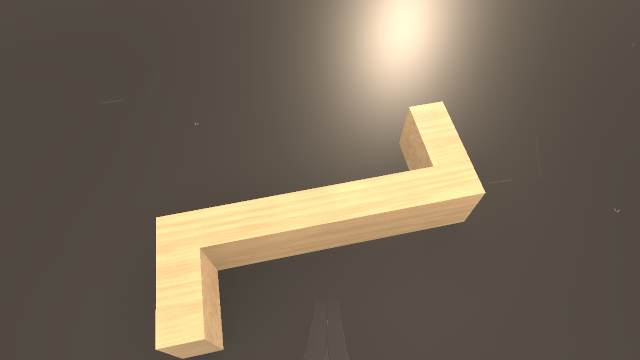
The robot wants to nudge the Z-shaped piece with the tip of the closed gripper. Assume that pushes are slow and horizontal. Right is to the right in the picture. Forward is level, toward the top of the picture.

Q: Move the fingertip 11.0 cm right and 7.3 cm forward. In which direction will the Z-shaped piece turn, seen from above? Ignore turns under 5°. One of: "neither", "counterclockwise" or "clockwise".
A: neither
